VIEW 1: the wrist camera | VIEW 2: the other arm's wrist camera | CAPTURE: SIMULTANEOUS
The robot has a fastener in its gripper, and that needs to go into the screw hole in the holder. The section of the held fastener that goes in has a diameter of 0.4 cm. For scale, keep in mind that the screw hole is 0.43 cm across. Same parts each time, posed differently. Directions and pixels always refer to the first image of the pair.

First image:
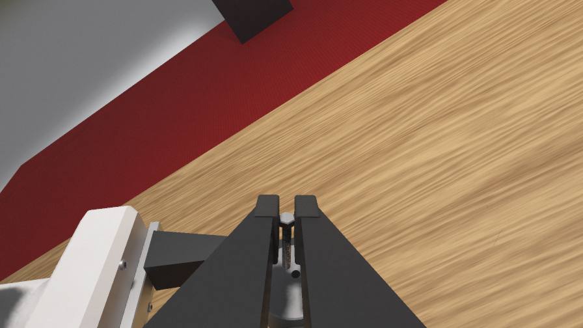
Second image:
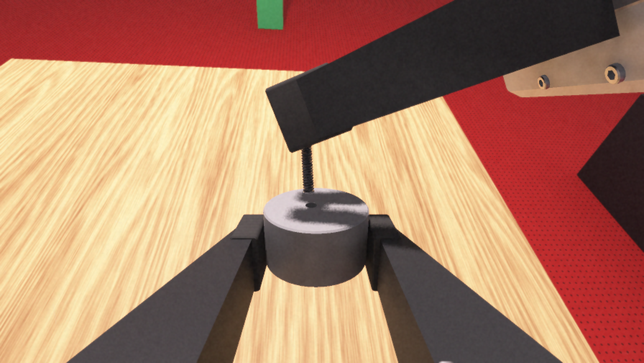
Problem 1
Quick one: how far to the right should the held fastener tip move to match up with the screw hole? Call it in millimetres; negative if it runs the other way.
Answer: +3.5
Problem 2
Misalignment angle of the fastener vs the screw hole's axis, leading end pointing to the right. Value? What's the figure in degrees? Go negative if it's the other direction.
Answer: -7.8
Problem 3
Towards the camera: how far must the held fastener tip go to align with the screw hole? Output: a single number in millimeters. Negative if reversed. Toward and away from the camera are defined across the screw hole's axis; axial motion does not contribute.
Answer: +0.9
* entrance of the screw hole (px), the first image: (295, 274)

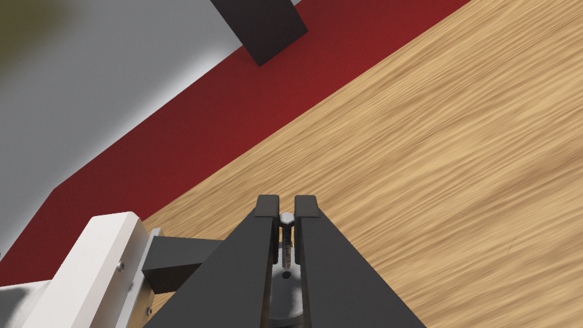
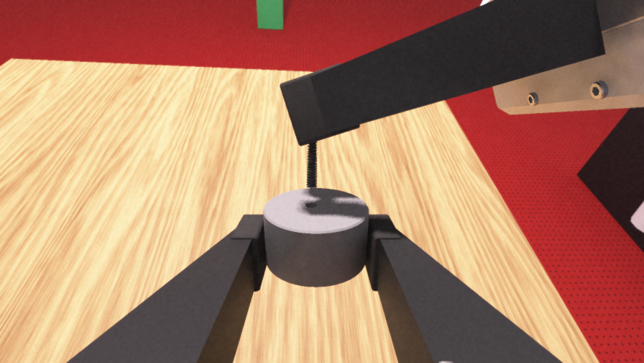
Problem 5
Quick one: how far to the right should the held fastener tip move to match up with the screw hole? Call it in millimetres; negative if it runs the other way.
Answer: -1.1
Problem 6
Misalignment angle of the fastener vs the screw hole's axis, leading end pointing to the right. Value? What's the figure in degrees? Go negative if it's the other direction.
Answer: -10.2
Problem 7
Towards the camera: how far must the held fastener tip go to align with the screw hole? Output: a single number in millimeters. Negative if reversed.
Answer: -0.3
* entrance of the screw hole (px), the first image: (286, 275)
